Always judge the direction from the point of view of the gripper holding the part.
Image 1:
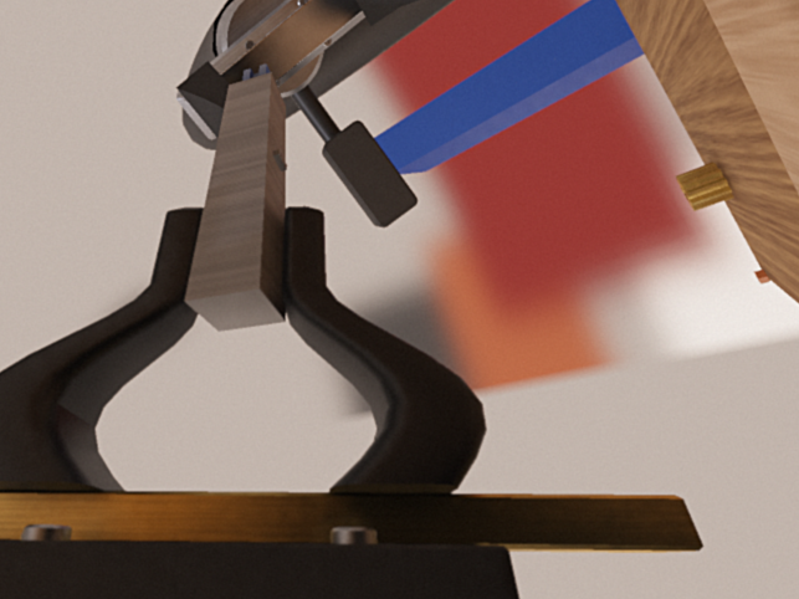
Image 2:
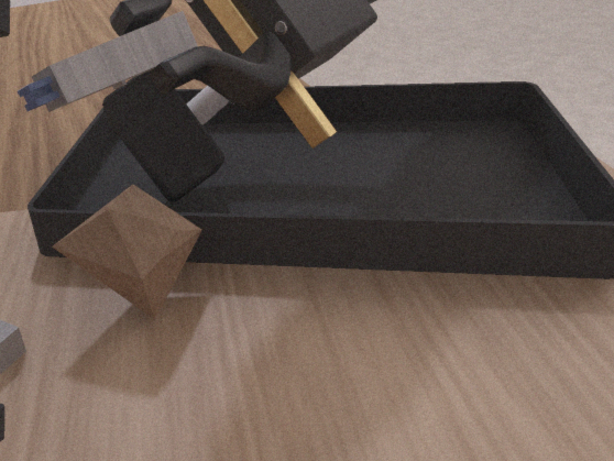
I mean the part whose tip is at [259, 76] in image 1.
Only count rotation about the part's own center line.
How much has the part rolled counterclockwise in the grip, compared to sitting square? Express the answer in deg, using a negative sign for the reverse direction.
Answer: 17

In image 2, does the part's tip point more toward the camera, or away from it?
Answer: Toward

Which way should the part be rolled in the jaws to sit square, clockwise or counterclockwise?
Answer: Clockwise
